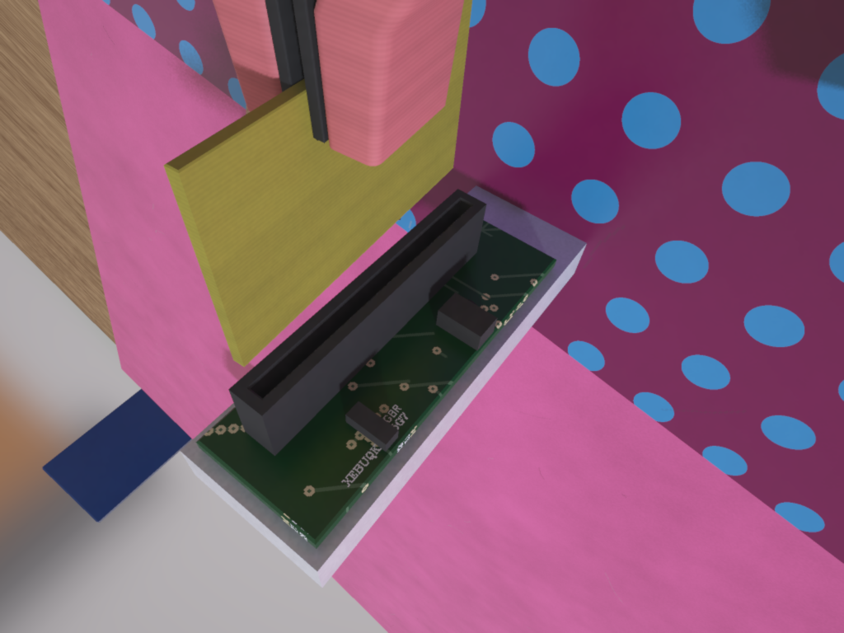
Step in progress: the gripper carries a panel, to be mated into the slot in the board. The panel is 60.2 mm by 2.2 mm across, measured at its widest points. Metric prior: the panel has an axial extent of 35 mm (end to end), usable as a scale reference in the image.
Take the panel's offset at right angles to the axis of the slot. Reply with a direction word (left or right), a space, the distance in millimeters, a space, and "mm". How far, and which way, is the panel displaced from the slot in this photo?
left 2.8 mm
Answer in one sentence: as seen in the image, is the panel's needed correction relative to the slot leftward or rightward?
Its needed correction is rightward.
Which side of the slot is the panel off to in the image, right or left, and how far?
Left, 2.8 mm
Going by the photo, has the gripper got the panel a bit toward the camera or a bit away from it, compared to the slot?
A bit away from the camera, 0.7 mm.
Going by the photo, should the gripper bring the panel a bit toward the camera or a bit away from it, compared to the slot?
A bit toward the camera, 0.7 mm.
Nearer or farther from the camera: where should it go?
nearer
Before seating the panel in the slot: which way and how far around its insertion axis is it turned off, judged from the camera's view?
counterclockwise 4°
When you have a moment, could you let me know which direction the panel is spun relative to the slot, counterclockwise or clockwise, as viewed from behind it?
Counterclockwise
